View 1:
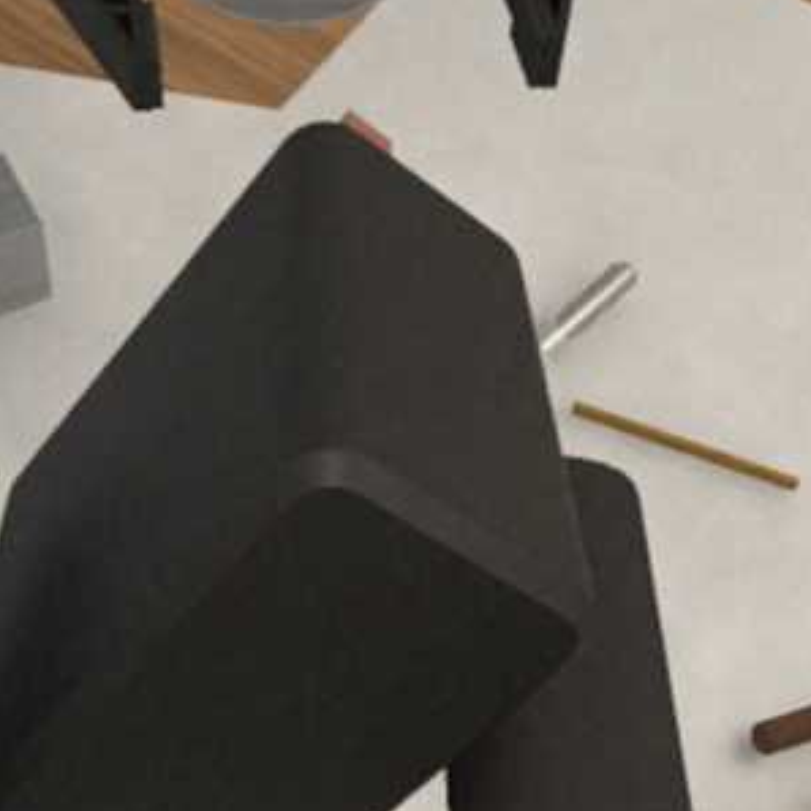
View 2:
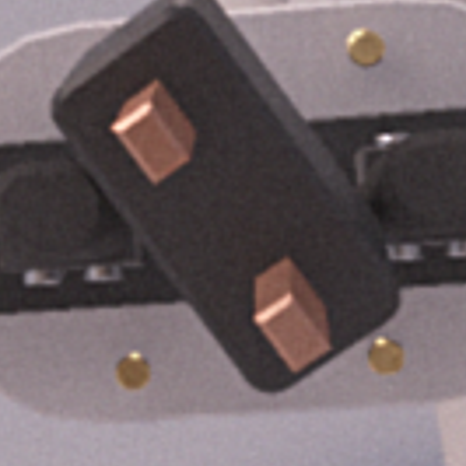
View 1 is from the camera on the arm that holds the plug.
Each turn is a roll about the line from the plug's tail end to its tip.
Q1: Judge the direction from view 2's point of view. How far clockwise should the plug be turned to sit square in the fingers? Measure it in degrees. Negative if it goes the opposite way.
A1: 32
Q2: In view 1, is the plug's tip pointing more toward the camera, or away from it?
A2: Away
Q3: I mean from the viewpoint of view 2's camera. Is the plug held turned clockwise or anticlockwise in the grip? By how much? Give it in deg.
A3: 32 deg anticlockwise
